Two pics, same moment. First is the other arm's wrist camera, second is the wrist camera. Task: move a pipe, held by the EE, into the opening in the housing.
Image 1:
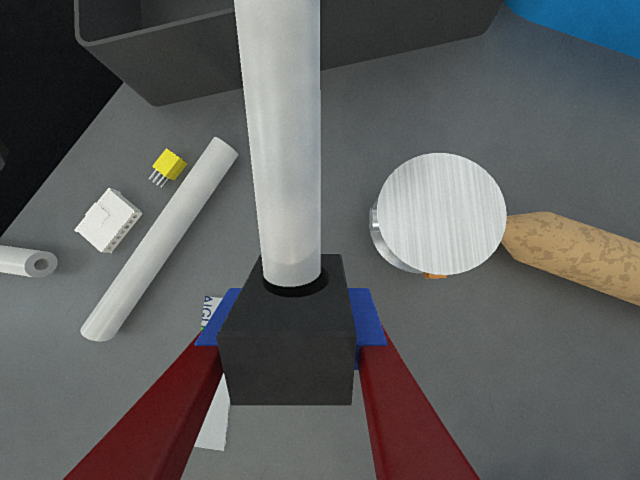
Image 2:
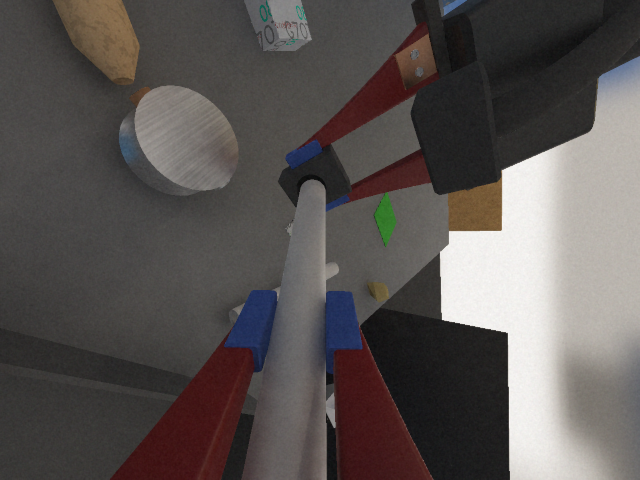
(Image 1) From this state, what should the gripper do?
It's lined up and straight, so guide it straight in.
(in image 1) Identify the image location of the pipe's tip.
[292, 270]
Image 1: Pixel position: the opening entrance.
[296, 277]
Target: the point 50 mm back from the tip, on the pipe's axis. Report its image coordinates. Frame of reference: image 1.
[281, 60]
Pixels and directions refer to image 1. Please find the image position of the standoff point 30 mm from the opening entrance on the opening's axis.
[291, 172]
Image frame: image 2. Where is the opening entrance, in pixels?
[311, 189]
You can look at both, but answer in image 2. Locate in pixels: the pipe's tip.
[312, 191]
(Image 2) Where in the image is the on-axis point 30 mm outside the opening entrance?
[308, 211]
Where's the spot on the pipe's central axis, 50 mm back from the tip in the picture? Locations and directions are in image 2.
[308, 236]
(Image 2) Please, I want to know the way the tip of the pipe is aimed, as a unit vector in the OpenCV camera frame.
[0.02, -0.59, 0.81]
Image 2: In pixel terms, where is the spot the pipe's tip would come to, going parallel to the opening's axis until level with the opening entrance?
[312, 190]
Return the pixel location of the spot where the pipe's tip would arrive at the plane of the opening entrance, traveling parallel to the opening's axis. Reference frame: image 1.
[292, 278]
